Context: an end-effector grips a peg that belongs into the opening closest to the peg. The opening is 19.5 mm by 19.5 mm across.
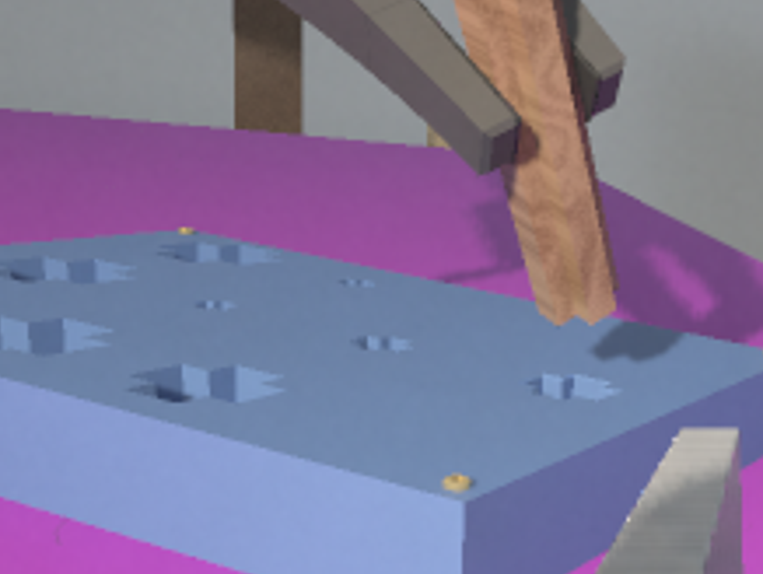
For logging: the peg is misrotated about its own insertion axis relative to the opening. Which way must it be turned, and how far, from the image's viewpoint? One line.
counterclockwise 22 degrees

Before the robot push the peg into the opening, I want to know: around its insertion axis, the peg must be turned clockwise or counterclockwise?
Counterclockwise

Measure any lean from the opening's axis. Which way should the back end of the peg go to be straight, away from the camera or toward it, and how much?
Away from the camera, 29 degrees.

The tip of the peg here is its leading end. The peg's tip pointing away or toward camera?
away

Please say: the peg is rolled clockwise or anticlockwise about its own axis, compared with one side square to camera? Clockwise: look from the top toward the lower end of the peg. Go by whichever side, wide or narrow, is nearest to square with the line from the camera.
anticlockwise

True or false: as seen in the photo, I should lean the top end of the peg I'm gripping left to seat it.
False

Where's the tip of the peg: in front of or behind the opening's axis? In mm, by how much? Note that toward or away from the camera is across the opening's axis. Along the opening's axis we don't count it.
Hard to tell from this view: somewhere between 3 mm in front and 10 mm behind. A closer look or another angle would help.
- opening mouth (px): (569, 386)
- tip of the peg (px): (580, 304)
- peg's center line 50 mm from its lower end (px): (532, 104)
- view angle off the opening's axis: 75°
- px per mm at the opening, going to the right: 4.5
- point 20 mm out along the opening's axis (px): (574, 299)
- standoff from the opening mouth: 19 mm
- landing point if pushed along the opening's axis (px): (574, 387)
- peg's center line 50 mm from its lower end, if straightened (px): (596, 68)
